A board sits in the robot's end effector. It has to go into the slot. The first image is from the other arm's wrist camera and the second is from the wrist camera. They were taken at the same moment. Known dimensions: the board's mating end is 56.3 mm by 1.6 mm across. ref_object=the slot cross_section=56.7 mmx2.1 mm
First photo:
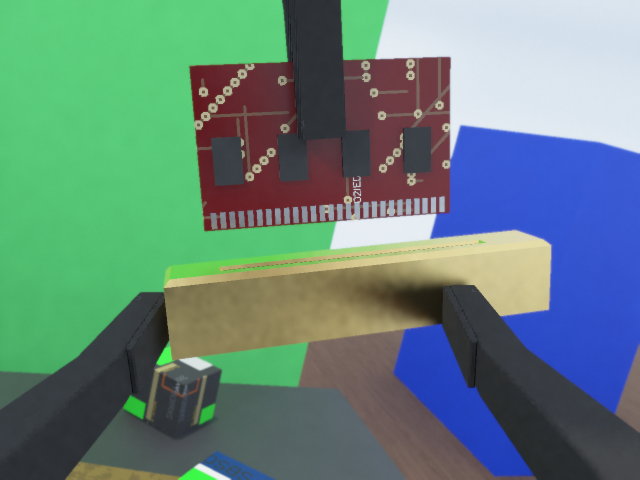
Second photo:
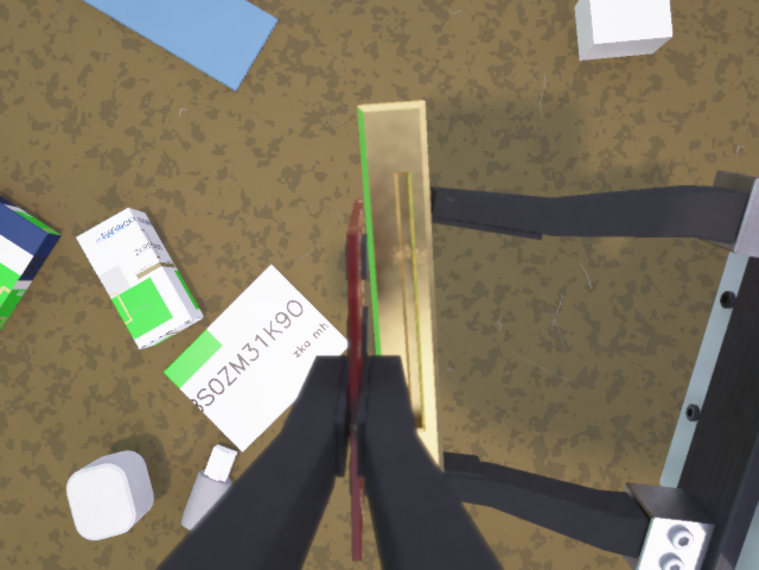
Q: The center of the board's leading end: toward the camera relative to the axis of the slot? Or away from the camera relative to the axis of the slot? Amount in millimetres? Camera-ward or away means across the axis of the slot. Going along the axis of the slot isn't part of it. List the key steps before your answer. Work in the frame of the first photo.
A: The first photo: leading end at [330, 221], slot at [357, 254]
The second photo: leading end at [360, 334], slot at [410, 309]
Let g be the gap along the axis, d the offset away from the first photo's camera, and s the offset to the right in the first photo
s ≈ -5.7 mm
In the first photo it looks 7.7 mm out along the axis: 0.97 g + 0.24 d + 0.01 s = 7.7
In the second photo it looks -10.9 mm across the axis (right is positive): -0.96 d + 0.29 s = -10.9
Solving: g = 5.6 mm, d = 9.6 mm
Answer: away, 9.6 mm

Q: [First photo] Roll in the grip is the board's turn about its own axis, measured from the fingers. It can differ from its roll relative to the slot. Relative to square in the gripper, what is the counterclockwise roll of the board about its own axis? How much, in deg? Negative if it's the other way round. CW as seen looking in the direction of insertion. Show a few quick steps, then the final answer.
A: Across its leading end, its midline runs from [208, 230] to [445, 212]
Square in the fingers, that would run from [208, 230] to [445, 212]
So it's rolled about 0°
Answer: 0

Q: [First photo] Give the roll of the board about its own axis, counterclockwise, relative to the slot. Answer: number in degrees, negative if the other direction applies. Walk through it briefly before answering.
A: Across its leading end, its midline runs from [208, 230] to [445, 212]
Matched to the slot, that would run from [208, 232] to [442, 211]
So it's rolled about 4° clockwise
Answer: -4

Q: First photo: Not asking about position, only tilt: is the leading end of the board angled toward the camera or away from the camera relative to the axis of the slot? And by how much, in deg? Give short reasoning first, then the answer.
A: Leading end at [330, 221]
10 mm back along its center line: [328, 177]
If it were straight, that would be at [328, 177]
The difference has a component of 0.0 px toward the camera
At about 0.51 px/mm, that's 0.0 / 0.51 = 0.0 mm
Its rear end leans asin(0.0 / 10) = 0° that way
Answer: 0 degrees
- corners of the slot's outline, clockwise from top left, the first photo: [224, 267], [476, 240], [480, 242], [225, 269]
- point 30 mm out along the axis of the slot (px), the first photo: [352, 109]
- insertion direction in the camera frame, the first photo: [0.05, 0.98, 0.22]
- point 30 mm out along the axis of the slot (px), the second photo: [416, 362]
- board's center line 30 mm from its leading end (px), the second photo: [355, 395]
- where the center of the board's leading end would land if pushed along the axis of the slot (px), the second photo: [361, 326]
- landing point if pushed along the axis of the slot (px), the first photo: [331, 245]

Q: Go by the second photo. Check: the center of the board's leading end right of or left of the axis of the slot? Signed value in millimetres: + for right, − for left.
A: -10.5

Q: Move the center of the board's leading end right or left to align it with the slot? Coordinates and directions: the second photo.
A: right

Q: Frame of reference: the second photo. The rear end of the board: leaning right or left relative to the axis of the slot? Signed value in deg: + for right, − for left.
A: 1
